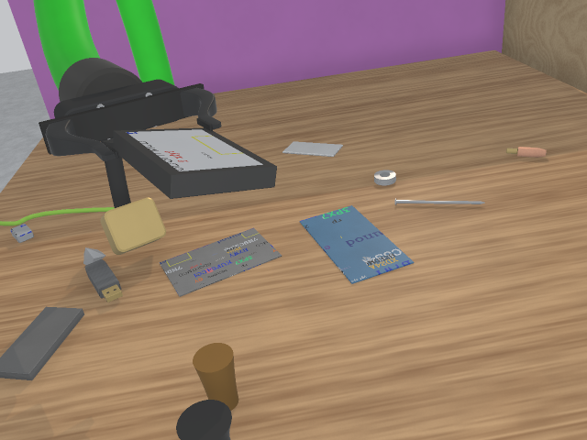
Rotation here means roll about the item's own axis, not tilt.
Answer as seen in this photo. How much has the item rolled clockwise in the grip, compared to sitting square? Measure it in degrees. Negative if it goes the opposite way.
13
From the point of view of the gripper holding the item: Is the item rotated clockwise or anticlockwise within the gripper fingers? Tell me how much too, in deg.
Anticlockwise, 13 degrees
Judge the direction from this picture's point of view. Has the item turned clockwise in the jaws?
Yes
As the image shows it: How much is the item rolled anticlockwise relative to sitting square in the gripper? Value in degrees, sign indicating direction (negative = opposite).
-13
